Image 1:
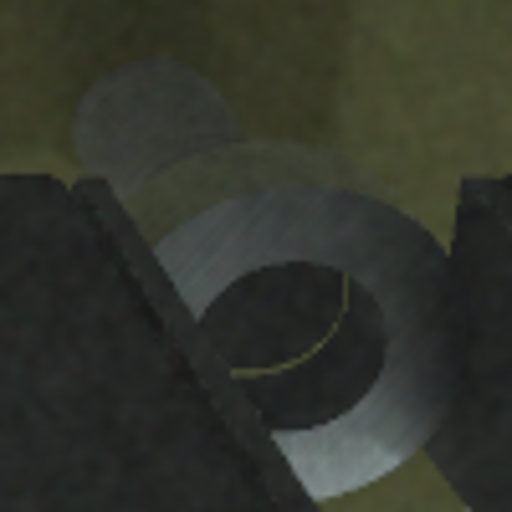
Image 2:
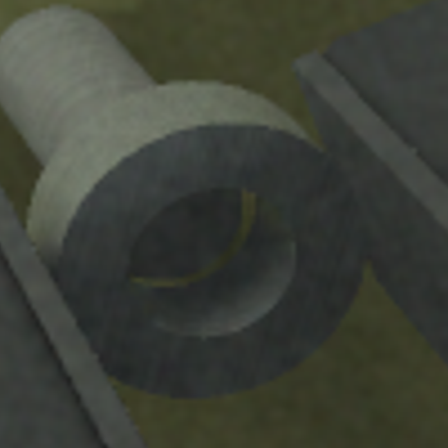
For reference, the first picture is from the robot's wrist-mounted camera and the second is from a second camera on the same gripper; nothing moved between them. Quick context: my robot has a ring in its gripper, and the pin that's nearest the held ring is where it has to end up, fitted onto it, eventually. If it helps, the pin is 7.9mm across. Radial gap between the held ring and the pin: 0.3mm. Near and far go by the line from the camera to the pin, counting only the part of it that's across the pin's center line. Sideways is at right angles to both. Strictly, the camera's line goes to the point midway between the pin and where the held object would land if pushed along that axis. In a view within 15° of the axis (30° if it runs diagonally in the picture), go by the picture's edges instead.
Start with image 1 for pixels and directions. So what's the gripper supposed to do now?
It's lined up and straight, so guide it straight on.
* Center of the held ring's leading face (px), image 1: (254, 293)
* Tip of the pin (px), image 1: (258, 293)
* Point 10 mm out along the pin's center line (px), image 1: (337, 414)
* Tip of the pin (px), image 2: (168, 214)
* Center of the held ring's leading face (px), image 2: (174, 215)
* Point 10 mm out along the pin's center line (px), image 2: (251, 321)
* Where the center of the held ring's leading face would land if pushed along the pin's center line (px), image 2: (173, 213)
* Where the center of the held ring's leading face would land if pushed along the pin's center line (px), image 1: (253, 292)
